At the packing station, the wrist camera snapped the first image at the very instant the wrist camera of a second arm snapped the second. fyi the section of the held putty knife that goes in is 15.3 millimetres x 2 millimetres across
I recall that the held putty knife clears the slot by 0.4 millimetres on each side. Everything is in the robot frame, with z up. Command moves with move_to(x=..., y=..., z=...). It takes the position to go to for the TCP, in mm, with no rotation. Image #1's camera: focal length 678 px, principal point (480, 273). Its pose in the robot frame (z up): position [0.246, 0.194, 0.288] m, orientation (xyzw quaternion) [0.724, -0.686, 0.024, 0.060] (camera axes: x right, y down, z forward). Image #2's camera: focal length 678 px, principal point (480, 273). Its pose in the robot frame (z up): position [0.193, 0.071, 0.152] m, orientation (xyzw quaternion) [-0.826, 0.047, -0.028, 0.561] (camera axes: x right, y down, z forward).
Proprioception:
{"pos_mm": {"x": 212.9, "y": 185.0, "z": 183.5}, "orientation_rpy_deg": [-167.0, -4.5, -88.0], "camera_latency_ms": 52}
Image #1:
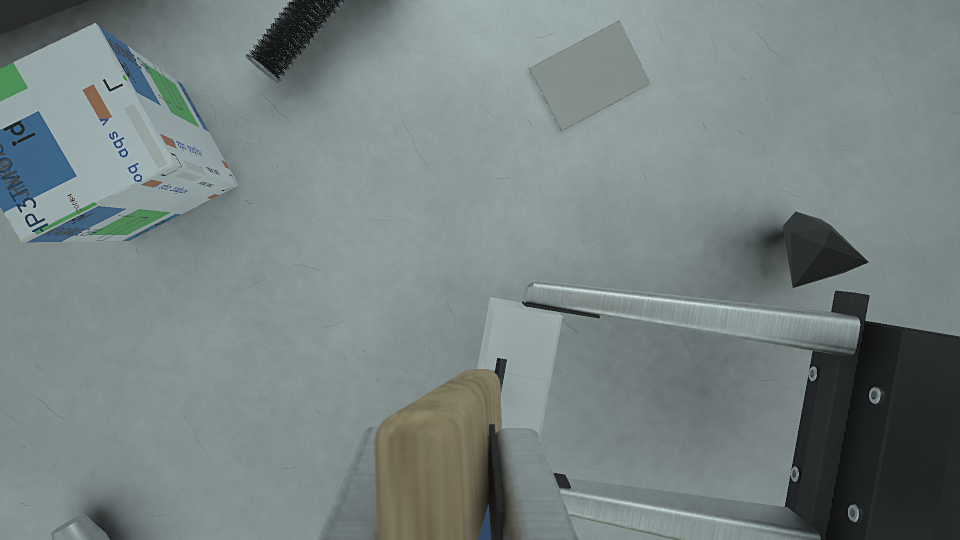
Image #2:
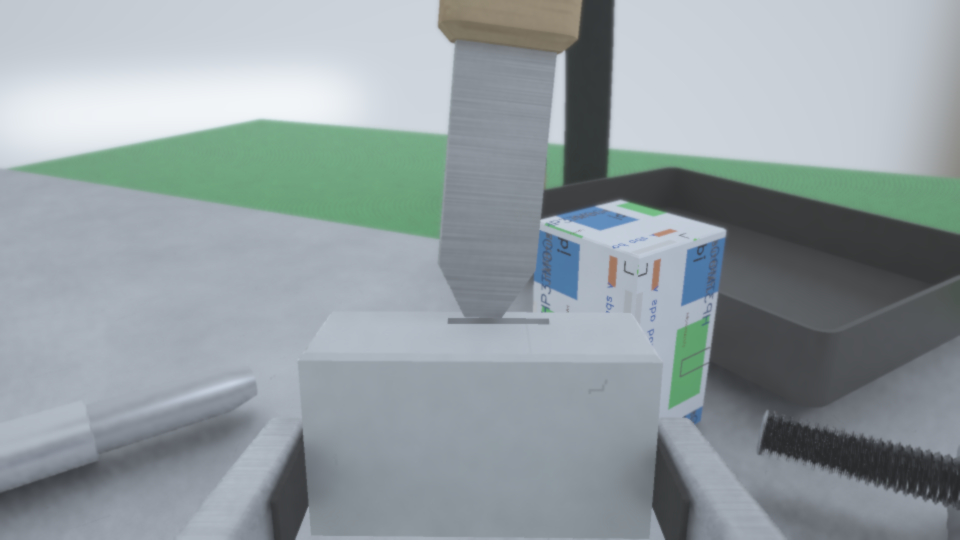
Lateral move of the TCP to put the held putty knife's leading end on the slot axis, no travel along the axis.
move_to(x=215.4, y=184.4, z=183.5)
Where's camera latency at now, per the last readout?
52 ms
